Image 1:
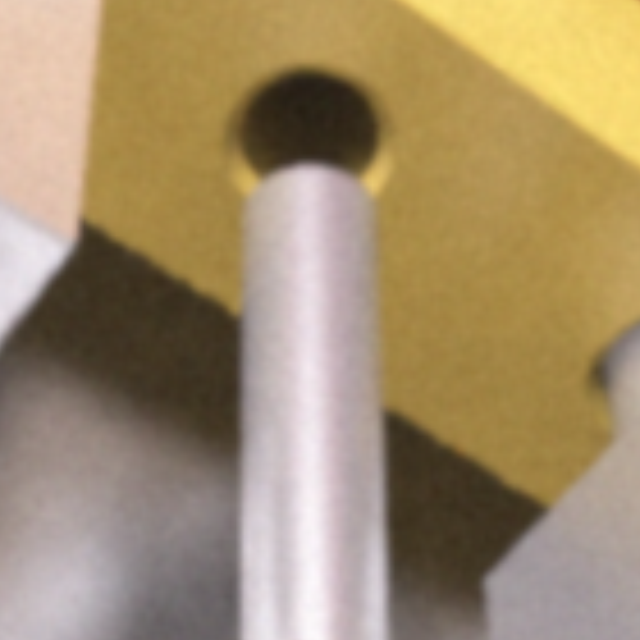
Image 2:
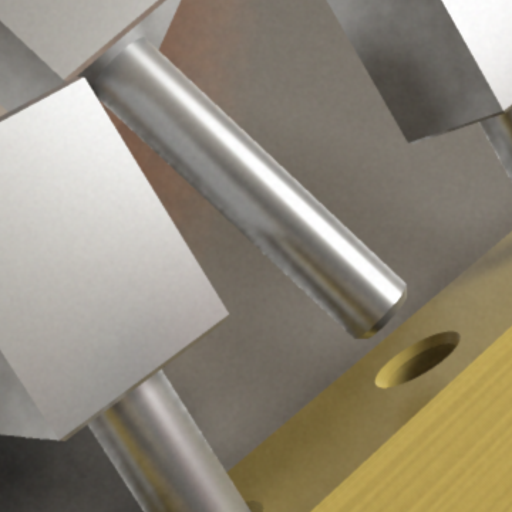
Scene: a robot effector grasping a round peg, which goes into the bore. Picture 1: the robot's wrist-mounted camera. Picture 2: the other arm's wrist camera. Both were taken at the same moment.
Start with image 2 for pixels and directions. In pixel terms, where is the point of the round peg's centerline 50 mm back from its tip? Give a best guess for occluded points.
(83, 32)
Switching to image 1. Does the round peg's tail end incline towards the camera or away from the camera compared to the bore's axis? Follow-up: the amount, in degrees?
away, 17 degrees
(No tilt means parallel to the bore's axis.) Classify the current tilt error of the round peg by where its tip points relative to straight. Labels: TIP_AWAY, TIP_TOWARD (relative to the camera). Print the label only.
TIP_TOWARD
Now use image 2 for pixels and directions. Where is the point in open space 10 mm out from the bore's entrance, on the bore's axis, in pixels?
(376, 289)
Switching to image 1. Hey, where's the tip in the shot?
(310, 202)
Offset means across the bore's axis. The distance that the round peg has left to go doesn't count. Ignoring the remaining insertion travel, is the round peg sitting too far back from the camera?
Yes.
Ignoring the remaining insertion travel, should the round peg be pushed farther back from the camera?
No.
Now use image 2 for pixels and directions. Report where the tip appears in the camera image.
(386, 317)
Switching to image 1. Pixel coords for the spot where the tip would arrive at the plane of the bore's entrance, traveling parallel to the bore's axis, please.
(310, 153)
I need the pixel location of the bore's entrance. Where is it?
(309, 144)
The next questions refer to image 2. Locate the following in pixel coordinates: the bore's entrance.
(417, 358)
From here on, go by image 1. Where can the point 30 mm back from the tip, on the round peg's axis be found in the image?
(314, 570)
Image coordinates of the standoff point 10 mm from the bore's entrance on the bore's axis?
(310, 221)
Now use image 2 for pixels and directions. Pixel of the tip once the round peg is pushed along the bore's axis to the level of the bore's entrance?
(412, 361)
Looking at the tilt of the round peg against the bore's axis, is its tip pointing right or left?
right
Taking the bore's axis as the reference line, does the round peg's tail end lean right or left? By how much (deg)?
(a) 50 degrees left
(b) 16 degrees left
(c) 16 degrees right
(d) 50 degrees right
b
